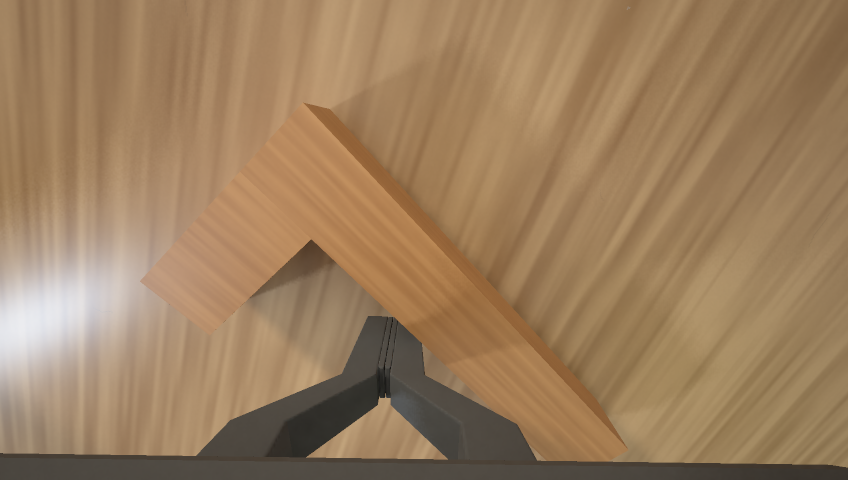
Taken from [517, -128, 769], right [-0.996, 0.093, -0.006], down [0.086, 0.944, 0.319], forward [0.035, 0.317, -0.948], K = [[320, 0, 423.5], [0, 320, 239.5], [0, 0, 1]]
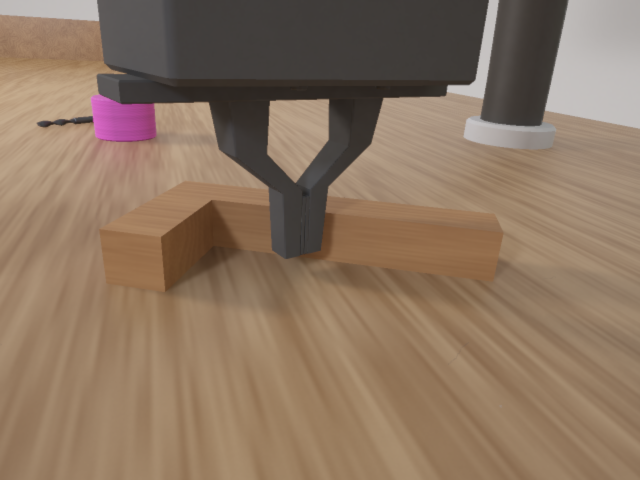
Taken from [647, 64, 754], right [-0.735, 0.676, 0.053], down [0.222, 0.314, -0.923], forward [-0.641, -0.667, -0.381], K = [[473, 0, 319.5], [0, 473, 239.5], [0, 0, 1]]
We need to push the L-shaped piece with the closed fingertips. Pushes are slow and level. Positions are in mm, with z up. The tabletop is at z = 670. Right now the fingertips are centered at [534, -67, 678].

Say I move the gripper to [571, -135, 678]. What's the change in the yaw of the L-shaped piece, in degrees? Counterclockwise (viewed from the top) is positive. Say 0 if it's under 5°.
-16
